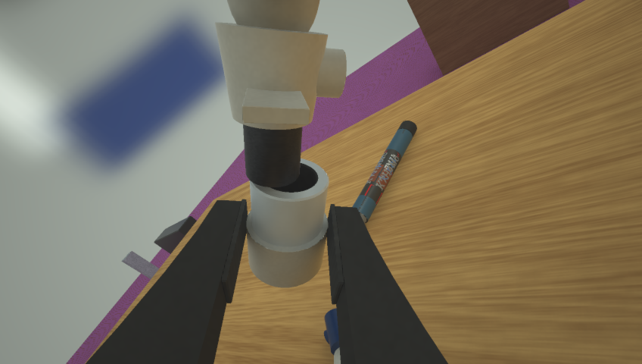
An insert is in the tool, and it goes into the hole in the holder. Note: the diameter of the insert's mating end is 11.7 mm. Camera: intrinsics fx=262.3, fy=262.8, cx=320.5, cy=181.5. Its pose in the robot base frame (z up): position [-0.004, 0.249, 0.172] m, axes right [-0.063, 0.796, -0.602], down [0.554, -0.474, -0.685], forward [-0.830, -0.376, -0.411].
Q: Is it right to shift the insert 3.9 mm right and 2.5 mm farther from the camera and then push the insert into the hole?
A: Not yet. Swing the insert's back end 3° closer to the camera, pivoting on its tip. Then make that move, and push it straight in.

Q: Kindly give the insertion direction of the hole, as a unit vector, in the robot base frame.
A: [0.00, -0.68, -0.73]

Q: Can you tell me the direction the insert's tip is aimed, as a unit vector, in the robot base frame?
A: [0.06, -0.67, -0.74]
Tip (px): (273, 174)
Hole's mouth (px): (290, 175)
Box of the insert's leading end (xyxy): [247, 162, 298, 187]
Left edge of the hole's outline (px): (263, 174)
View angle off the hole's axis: 57°
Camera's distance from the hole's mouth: 6.2 cm
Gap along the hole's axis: 1.9 mm
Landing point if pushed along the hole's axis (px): (273, 180)
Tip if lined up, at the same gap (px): (290, 168)
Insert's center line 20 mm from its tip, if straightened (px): (273, 80)
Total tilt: 3°
